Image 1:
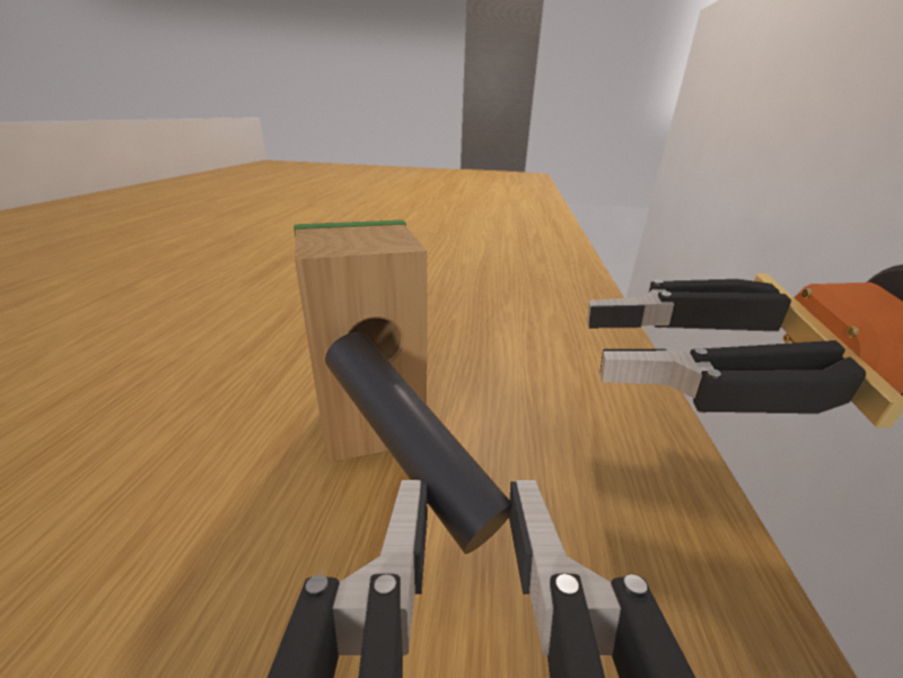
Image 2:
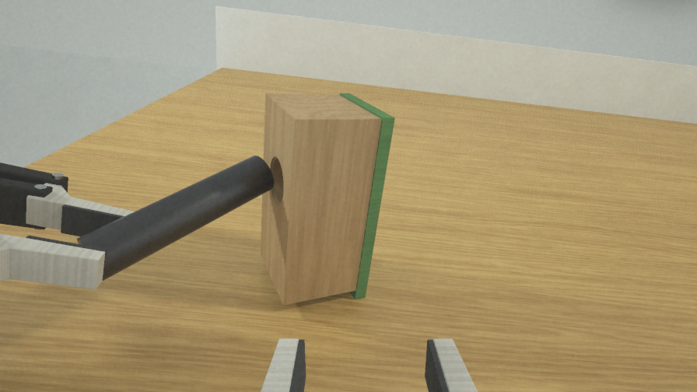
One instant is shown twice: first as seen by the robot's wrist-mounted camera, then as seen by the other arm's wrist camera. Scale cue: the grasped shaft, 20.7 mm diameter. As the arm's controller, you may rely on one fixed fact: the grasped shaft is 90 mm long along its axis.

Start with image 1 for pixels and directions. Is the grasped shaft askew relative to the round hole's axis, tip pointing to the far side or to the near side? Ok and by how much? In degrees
near side, 17 degrees

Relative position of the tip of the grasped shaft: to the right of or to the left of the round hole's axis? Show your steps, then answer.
Tip at [348, 352], round hole at [375, 343]
Gap along the axis ≈ 4.6 mm
Pushed straight in, it lands at [347, 346]
Its miss has a component of 28.1 px left
Scale that way ≈ 2.35 px/mm
Offset = 28.1 / 2.35 = 12.0 mm
Final answer: left

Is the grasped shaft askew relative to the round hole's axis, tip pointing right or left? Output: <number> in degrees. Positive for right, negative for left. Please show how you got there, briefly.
Tip at [348, 352]
50 mm back along its center line: [415, 436]
If it were straight, that would be at [362, 430]
The difference has a component of 50.3 px right
At about 3.02 px/mm, that's 50.3 / 3.02 = 16.7 mm
Its tail end leans asin(16.7 / 50) = 20° that way, so its tip points left
Final answer: -20
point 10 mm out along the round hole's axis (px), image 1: [378, 354]
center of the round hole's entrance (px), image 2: [276, 180]
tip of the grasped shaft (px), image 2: [262, 172]
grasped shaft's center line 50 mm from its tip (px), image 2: [177, 215]
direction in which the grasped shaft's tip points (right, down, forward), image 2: [0.68, -0.44, 0.58]
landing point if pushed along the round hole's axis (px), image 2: [270, 172]

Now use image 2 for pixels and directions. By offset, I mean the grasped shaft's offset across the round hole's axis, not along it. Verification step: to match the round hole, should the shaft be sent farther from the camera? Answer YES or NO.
NO

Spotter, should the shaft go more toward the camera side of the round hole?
Yes
